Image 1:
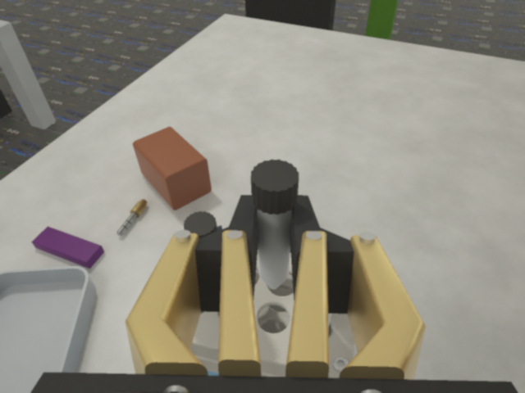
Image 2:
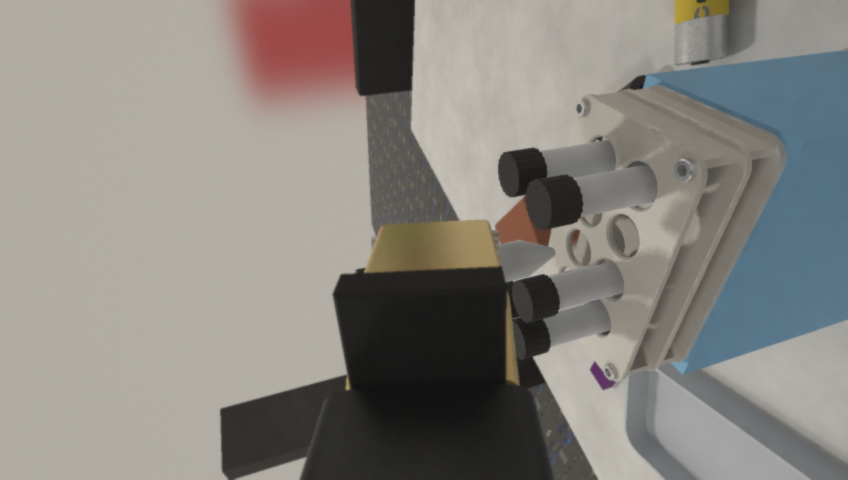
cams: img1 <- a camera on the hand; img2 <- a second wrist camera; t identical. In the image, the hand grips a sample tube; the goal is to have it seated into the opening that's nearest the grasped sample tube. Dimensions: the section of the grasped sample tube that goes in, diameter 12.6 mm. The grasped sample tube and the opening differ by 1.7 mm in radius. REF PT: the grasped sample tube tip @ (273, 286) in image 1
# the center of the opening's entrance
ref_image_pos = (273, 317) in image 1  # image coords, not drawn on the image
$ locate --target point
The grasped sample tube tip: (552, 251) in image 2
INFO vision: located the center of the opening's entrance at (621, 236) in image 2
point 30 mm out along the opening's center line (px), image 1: (273, 283)
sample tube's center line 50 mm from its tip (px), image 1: (274, 209)
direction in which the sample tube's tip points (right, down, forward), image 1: [0.01, 0.71, 0.71]
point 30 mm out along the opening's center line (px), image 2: (547, 253)
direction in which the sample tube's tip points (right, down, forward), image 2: [0.95, -0.19, 0.26]
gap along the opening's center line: 28.0 mm
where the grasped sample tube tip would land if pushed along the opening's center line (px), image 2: (621, 236)
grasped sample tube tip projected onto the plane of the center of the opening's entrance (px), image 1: (273, 317)
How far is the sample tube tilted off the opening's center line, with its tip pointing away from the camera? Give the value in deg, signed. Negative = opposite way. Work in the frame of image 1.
0
